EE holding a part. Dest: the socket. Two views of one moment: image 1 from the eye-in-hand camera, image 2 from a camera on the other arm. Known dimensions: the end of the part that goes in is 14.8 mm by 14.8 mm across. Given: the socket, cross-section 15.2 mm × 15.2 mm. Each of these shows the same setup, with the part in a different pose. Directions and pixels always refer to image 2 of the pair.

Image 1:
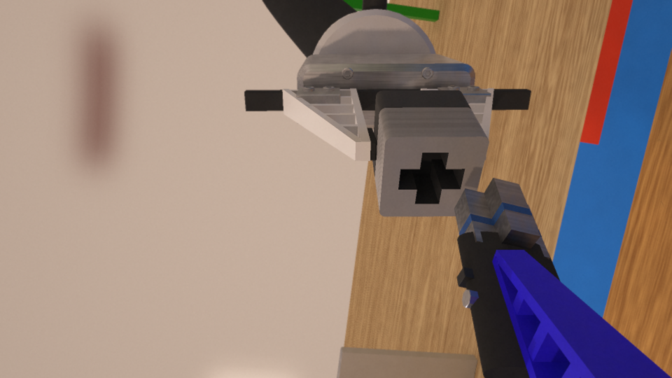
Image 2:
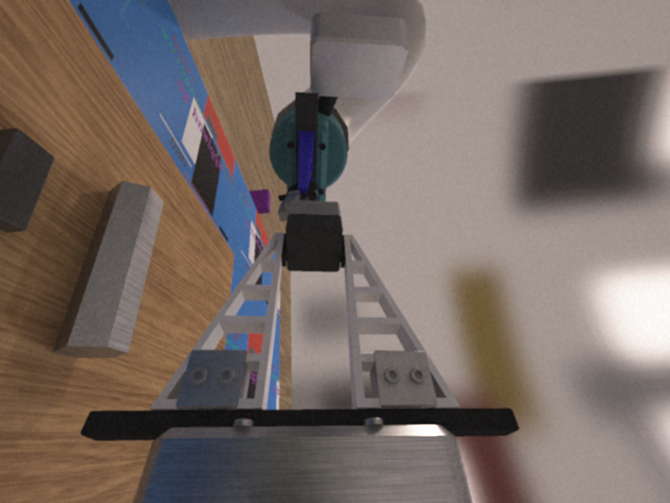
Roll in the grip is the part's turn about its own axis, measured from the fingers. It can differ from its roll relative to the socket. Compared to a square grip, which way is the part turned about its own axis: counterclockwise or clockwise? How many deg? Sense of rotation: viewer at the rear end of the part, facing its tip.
Clockwise, 13 degrees

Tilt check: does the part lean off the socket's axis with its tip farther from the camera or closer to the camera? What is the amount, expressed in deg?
Closer, 1 degree

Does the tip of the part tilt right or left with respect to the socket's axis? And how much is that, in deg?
Left, 5 degrees
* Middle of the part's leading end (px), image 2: (292, 215)
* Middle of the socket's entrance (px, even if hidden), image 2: (314, 223)

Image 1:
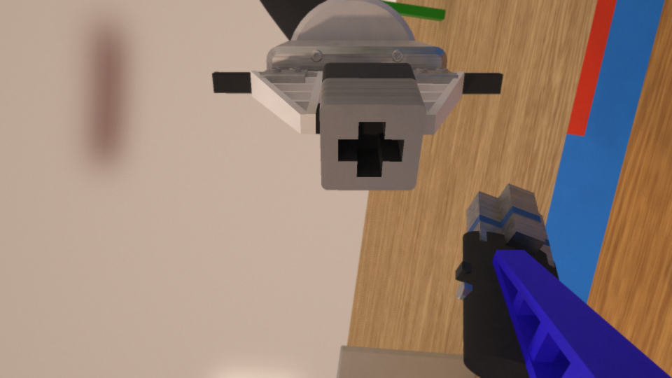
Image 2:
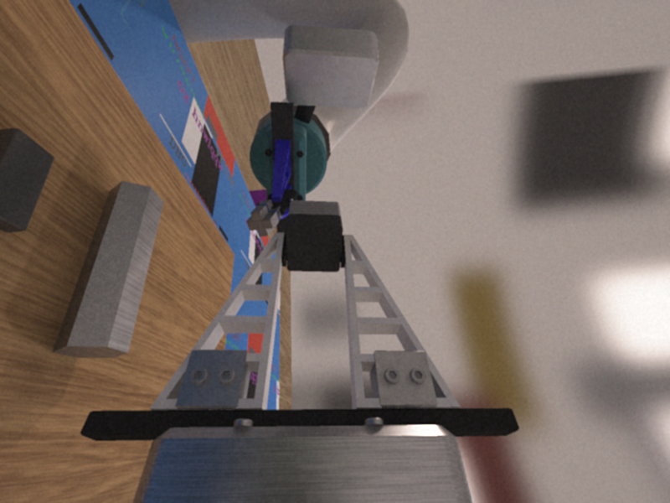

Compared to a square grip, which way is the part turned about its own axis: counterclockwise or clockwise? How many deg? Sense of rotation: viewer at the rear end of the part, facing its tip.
Clockwise, 15 degrees

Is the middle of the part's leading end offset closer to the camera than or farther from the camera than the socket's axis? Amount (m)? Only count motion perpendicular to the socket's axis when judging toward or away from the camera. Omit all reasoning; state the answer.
Farther, 0.0140 m

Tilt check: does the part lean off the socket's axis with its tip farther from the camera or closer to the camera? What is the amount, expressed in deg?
Farther, 4 degrees

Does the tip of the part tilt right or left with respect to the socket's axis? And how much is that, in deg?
Left, 12 degrees
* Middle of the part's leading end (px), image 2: (259, 225)
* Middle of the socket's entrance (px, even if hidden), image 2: (314, 223)

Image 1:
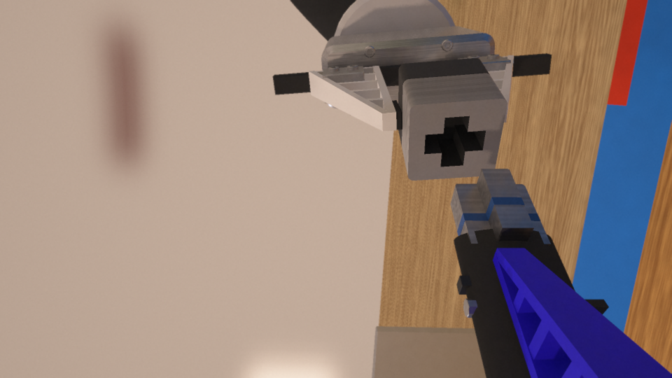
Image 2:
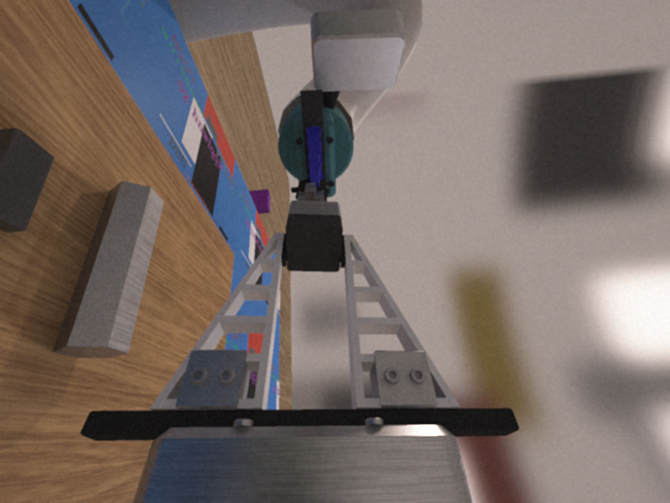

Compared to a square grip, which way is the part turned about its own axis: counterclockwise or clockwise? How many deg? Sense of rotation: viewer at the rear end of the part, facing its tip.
0 degrees

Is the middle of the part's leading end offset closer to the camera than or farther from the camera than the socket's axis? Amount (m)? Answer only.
Closer, 0.0006 m

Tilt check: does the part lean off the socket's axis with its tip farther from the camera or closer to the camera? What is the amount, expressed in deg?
Closer, 5 degrees

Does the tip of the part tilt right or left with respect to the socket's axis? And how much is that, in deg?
Left, 1 degree
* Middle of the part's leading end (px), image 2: (310, 204)
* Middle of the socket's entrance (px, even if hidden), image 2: (314, 223)
